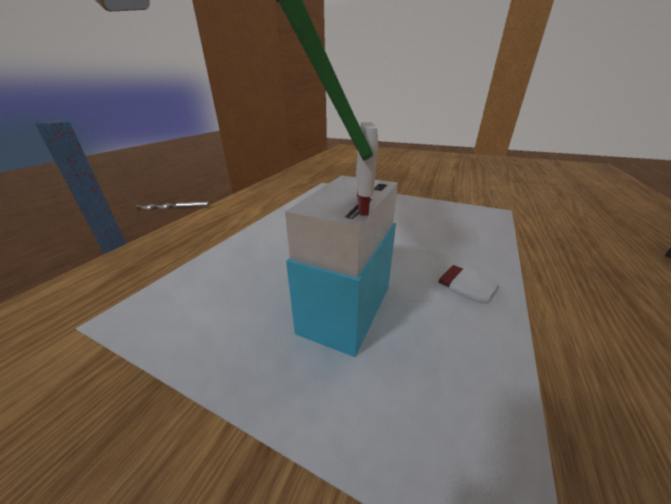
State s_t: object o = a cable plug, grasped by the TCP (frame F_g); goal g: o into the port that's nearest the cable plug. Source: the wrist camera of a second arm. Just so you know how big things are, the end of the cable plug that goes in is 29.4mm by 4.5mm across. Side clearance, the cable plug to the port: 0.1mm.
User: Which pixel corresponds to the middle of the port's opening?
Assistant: (359, 207)
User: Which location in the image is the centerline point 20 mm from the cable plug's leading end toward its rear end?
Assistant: (365, 167)
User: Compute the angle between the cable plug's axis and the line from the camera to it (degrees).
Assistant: 69
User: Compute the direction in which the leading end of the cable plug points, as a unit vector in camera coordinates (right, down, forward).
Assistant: [-0.03, 0.86, 0.51]
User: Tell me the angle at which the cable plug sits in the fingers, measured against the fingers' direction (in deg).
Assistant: 32
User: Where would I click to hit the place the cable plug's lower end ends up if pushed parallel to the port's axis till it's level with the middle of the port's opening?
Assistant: (362, 205)
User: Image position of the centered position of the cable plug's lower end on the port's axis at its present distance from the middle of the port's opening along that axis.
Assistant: (359, 206)
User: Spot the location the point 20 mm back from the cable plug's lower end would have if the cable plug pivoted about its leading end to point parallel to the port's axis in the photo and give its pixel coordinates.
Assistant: (364, 167)
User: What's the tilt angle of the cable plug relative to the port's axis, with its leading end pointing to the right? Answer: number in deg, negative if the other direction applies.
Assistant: -2
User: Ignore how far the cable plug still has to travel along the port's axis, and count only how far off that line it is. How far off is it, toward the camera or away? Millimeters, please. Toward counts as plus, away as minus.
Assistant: -3 mm
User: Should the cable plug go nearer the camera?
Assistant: Yes
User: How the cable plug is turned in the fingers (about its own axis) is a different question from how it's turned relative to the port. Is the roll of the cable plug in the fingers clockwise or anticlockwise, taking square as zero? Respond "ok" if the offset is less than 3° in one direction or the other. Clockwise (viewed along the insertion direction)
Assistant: ok
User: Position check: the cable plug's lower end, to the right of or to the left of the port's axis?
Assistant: Right
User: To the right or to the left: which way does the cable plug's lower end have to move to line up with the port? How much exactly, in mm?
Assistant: 1 mm left
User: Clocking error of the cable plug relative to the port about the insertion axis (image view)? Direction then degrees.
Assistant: CCW 24 deg
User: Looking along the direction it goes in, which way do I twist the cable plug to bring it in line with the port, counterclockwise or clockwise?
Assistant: Twist it 24° clockwise.
